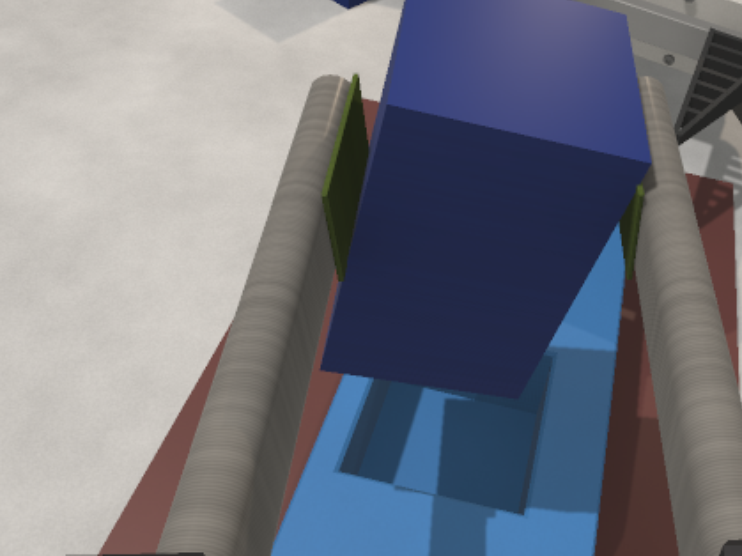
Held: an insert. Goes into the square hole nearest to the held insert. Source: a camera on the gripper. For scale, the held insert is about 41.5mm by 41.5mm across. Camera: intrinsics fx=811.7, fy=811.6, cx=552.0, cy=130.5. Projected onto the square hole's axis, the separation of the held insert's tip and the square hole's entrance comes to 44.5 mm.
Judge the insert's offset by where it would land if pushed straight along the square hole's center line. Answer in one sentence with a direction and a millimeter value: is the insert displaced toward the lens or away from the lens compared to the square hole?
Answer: It is displaced 2 mm toward the lens.
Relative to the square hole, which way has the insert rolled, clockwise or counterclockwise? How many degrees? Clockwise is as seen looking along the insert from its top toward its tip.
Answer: counterclockwise, 10.9°
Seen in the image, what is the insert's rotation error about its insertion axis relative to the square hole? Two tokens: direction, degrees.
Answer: anticlockwise 10.9
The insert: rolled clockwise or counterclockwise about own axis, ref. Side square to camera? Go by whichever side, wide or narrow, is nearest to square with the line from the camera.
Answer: counterclockwise
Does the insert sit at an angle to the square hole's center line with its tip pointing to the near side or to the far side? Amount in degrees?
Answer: far side, 1.2°
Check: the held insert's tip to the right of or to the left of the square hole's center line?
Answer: left
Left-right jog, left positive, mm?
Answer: -9 mm
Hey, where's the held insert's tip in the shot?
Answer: (430, 302)
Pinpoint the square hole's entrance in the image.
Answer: (454, 407)
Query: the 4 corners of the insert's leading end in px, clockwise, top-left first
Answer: (351, 216), (518, 248), (518, 399), (319, 370)
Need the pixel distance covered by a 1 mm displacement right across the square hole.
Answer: 3.8
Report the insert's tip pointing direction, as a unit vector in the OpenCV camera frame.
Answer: [-0.31, 0.71, 0.63]
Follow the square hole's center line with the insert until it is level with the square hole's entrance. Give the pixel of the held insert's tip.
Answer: (418, 409)
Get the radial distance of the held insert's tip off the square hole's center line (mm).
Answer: 10 mm
